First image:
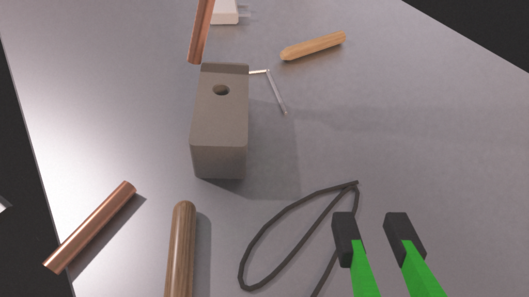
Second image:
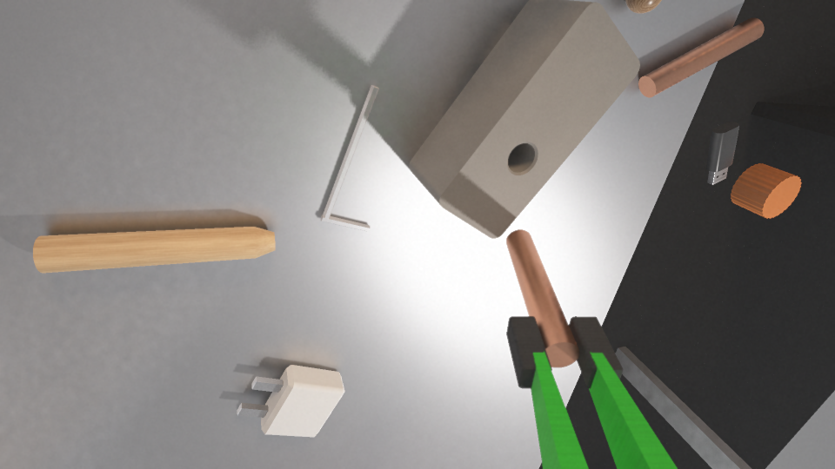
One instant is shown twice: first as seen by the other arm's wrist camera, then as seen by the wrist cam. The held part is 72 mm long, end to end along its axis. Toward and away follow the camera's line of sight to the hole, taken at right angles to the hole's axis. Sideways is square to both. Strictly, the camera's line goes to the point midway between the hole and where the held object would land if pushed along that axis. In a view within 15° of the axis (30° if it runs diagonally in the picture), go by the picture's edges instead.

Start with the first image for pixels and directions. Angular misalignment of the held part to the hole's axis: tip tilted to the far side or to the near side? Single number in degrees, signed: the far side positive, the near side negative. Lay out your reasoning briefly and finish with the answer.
If it were straight, the held part would be seen about 55° from end-on
It's seen about 66° from end-on
Its tail end leans 66 - 55 = 11° to the far side, so its tip points to the near side
So: -11
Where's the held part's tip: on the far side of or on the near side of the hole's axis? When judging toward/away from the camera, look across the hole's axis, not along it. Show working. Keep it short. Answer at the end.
The first image: tip at [193, 61], hole at [221, 89]
The second image: tip at [518, 240], hole at [522, 158]
Let g be the gap along the axis, d the offset away from the first image's camera, and s the offset to the right in the first image
s ≈ -21.6 mm
In the first image it looks 24.9 mm out along the axis: 0.76 g + 0.65 d + 0.03 s = 24.9
In the second image it looks 32.9 mm across the axis (down is positive): 1.0 d + 0.05 s = 32.9
Solving: g = 4.6 mm, d = 34.0 mm
So: Far side
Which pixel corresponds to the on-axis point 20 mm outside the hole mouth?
[220, 69]
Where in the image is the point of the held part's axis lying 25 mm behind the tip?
[199, 34]
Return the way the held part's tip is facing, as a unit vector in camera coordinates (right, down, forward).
[-0.32, 0.76, 0.57]
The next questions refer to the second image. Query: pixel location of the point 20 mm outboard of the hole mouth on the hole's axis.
[549, 176]
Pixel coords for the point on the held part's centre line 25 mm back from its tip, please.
[530, 271]
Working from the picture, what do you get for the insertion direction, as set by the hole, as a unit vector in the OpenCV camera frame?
[-0.34, -0.50, 0.80]
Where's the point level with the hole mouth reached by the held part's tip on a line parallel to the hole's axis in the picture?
[513, 235]
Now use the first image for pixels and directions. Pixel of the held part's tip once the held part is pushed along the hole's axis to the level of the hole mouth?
[194, 65]
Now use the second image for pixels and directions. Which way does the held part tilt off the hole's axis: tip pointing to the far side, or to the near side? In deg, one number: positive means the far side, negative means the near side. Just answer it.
+15
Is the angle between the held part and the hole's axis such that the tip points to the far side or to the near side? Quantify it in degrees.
Far side, 15°
